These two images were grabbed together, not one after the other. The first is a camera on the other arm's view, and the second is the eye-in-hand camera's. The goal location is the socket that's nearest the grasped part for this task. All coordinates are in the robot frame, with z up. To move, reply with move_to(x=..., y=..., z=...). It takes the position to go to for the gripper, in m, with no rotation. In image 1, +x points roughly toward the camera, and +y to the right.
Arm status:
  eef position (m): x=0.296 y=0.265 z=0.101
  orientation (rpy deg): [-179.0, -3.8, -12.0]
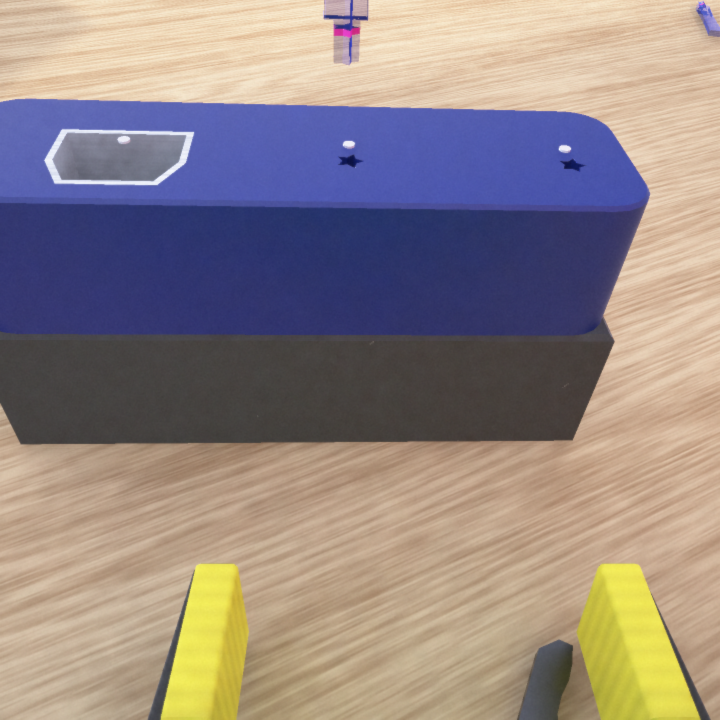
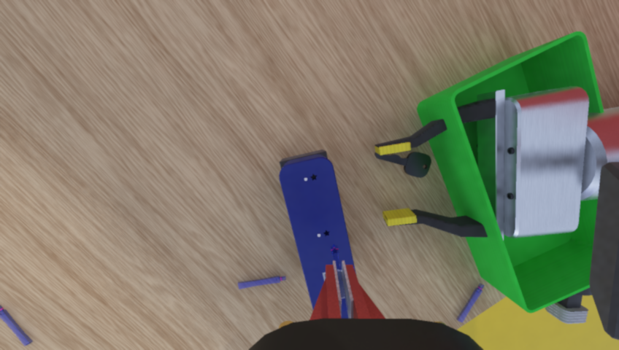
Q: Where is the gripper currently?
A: x=0.296 y=0.265 z=0.101

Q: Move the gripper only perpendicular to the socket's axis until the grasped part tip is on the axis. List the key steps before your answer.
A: Now at x=0.296 y=0.265 z=0.101
Move by x=-0.002 y=0.001 z=0.000
x: 0.296 - 0.002 = 0.294
y: 0.265 + 0.001 = 0.266
z: 0.101 + 0.000 = 0.101
So: move_to(x=0.294, y=0.266, z=0.101)
